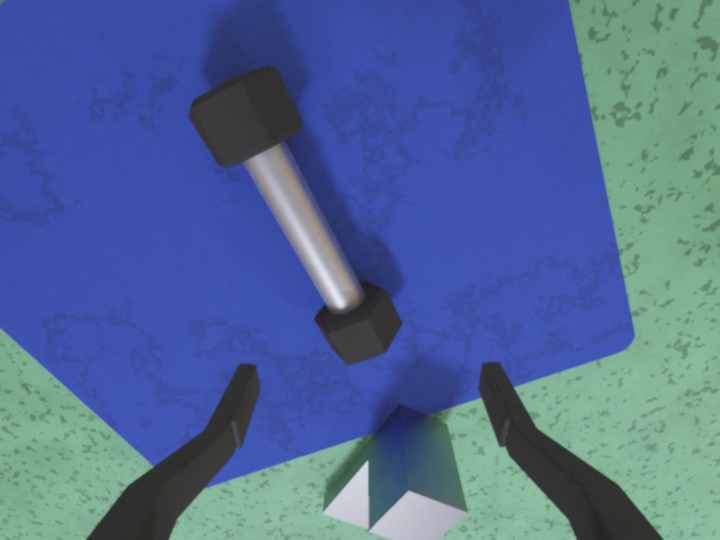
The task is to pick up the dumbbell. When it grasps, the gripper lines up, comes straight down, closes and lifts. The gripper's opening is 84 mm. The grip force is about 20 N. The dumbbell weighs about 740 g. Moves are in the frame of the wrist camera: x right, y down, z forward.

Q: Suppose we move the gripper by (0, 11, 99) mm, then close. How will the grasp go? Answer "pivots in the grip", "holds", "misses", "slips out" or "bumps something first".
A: slips out

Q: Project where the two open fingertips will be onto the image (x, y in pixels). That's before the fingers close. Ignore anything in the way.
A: (299, 350) and (430, 349)

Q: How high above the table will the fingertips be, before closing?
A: 28 mm
